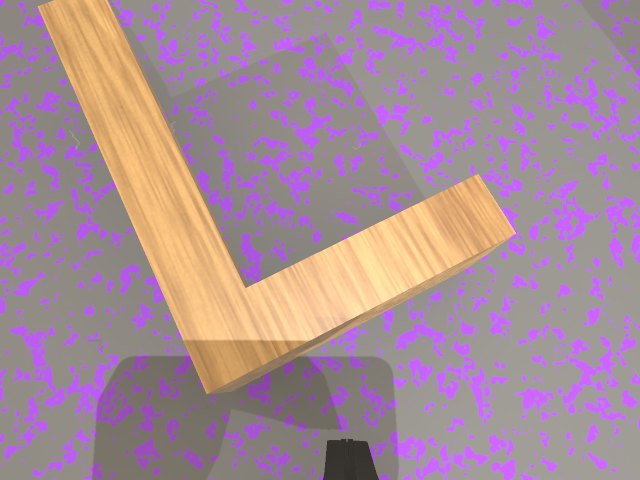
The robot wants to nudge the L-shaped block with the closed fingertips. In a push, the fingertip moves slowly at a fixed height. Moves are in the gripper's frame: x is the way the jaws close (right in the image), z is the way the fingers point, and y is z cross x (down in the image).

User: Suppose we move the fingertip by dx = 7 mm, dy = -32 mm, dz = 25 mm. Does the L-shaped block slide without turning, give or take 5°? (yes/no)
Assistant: no

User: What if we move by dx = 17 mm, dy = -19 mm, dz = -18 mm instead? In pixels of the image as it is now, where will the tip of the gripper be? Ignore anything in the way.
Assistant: (445, 447)
